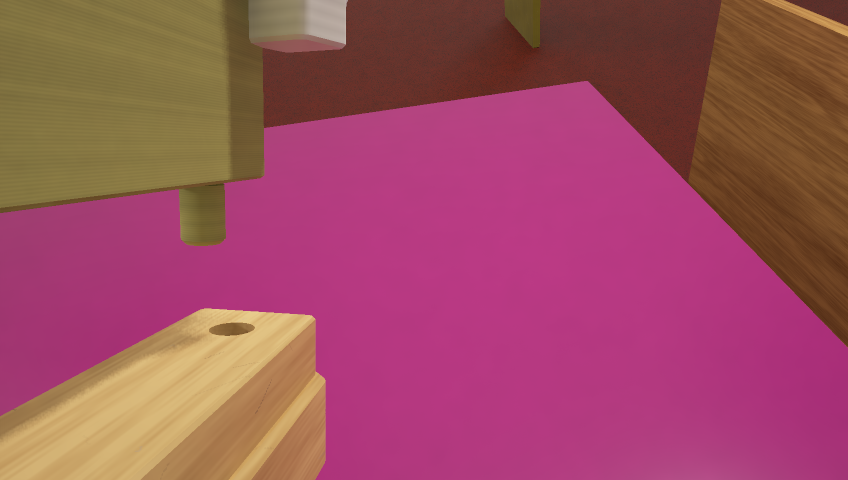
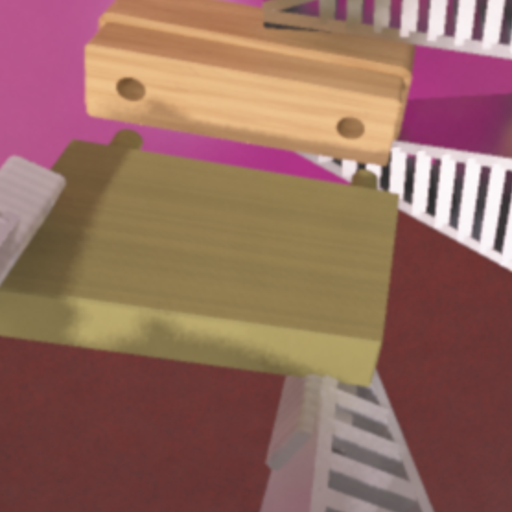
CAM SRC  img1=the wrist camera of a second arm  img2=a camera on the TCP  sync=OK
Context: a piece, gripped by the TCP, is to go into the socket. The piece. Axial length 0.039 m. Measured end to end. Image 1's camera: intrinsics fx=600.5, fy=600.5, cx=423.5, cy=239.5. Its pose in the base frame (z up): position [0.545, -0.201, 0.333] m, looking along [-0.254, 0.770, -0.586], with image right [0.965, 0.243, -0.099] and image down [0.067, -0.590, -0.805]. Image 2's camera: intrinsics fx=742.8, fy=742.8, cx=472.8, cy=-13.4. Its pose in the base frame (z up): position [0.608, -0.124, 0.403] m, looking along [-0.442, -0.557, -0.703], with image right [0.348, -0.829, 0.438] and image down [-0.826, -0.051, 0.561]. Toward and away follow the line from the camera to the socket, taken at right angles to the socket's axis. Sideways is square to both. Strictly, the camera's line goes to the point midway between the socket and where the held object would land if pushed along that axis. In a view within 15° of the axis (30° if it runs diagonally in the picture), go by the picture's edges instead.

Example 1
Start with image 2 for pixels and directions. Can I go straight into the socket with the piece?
Not yet. Move the piece 5 mm to the left. Then guide it straight in.

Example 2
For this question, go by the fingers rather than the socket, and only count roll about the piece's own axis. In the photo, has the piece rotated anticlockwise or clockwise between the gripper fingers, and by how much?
It has rotated 22° anticlockwise between the fingers.
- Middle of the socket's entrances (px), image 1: (131, 395)
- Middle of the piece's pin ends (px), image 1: (79, 283)
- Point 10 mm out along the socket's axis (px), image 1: (127, 297)
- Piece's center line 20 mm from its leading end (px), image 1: (64, 48)
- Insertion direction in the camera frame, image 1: [-0.03, 0.99, 0.15]
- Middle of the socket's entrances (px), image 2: (242, 109)
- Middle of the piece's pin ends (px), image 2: (249, 157)
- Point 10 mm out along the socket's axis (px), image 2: (228, 140)
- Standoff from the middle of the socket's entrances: 12 mm
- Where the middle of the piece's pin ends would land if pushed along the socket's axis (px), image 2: (265, 117)
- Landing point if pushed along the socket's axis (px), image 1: (87, 416)

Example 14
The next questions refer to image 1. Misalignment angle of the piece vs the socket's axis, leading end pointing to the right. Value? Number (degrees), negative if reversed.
0
